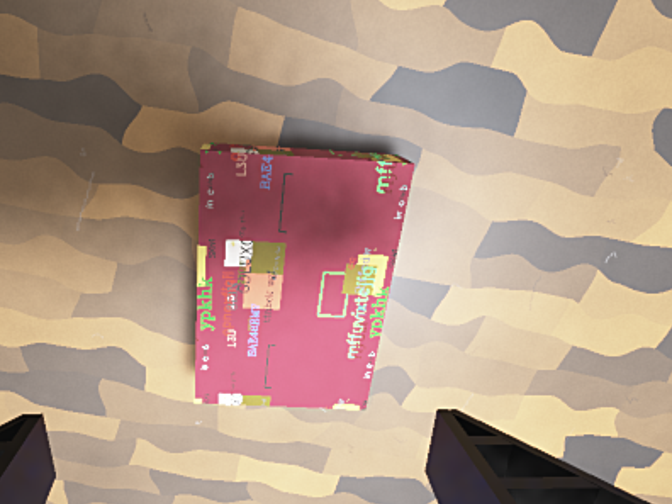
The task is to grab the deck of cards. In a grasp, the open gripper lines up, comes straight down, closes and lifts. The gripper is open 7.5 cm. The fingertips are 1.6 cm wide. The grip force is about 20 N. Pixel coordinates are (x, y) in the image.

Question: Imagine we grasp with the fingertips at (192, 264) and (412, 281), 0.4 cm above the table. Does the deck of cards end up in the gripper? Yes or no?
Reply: Yes
